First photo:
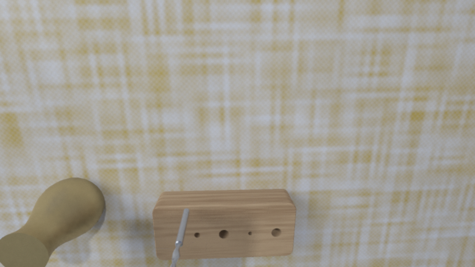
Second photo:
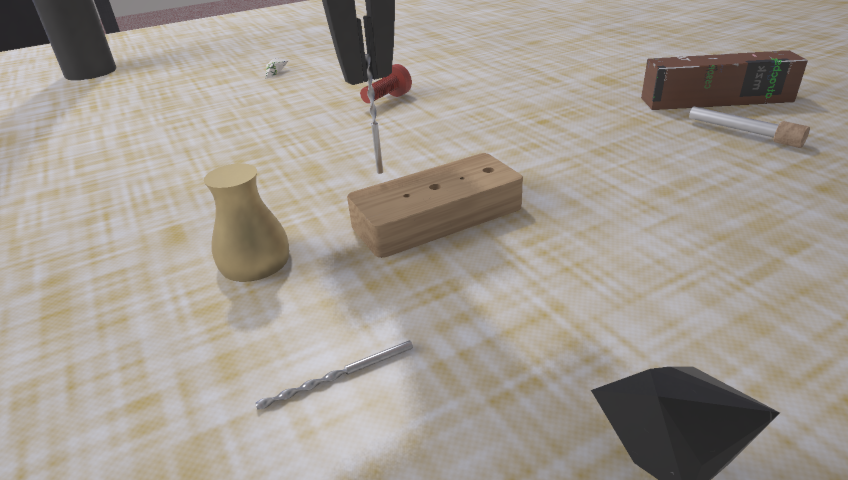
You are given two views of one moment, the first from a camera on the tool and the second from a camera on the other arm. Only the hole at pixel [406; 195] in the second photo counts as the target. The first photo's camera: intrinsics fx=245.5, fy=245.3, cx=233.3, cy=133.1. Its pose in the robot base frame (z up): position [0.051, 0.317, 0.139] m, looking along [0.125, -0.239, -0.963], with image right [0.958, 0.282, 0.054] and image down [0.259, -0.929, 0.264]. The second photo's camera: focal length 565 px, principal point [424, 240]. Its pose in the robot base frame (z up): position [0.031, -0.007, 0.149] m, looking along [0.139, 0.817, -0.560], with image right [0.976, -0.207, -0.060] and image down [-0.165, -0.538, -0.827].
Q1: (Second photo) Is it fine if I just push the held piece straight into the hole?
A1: No. Move the held piece 11.6 mm to the right and 16.1 mm toward the viewer. Then guide it straight in.

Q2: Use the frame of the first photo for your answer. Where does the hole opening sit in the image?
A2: [197, 235]

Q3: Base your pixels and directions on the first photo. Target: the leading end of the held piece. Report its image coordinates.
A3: [186, 210]

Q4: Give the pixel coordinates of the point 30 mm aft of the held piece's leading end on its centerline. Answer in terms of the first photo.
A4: [177, 251]

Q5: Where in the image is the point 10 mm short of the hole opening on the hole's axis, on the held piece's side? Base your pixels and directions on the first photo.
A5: [195, 247]

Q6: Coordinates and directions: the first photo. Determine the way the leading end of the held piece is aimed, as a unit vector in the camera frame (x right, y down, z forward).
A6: [-0.05, -0.26, 0.96]

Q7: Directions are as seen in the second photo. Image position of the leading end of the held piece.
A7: [380, 172]

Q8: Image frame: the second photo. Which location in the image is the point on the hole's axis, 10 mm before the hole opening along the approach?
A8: [405, 176]

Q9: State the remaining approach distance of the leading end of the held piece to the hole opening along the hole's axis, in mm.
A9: 5.2 mm

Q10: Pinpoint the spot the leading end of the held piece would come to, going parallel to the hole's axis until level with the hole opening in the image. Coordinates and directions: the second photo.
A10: [381, 182]

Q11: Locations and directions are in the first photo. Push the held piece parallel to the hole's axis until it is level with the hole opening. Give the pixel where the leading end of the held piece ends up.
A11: [187, 205]
